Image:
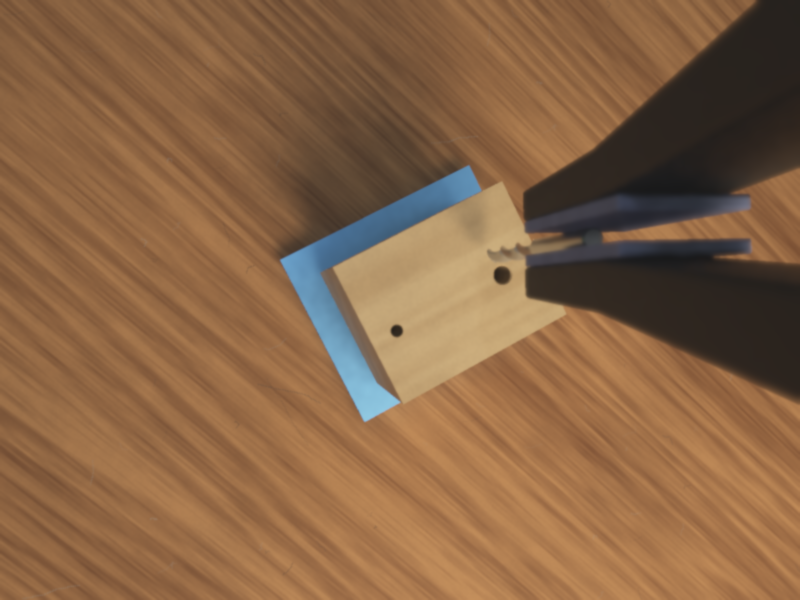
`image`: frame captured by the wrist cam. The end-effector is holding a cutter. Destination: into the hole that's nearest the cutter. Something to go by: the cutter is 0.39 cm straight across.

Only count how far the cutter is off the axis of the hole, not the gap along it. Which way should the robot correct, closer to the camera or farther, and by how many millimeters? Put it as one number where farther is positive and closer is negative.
+4.0 mm
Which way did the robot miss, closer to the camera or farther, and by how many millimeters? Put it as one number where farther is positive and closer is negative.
-4.0 mm
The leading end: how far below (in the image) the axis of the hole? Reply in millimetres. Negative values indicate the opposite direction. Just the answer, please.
-4.8
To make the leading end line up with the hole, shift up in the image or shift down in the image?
Down
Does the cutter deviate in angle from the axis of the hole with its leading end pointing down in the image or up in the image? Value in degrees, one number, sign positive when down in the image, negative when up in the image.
0
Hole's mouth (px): (502, 274)
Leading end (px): (492, 255)
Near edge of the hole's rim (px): (493, 275)
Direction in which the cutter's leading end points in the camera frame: [-0.19, -0.01, 0.98]
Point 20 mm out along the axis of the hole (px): (531, 272)
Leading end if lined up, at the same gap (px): (510, 274)
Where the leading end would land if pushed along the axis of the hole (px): (484, 257)
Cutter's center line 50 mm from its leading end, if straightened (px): (583, 239)
